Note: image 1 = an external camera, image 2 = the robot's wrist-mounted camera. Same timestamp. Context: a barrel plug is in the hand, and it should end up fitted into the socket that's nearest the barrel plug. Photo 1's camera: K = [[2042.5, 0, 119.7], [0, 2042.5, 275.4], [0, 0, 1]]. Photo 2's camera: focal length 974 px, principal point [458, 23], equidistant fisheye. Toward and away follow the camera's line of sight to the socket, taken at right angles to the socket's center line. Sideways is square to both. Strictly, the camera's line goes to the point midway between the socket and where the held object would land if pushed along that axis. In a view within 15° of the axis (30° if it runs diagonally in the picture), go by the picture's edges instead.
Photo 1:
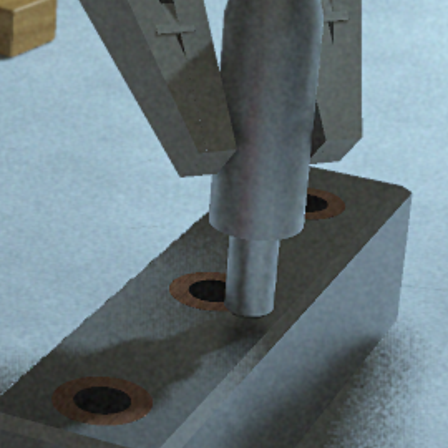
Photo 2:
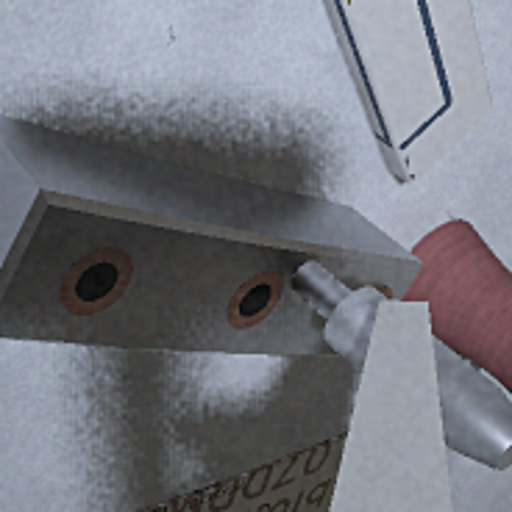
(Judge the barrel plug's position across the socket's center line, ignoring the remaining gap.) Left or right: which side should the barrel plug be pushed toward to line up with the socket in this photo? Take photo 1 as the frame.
left
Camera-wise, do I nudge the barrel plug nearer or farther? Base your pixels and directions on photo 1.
farther
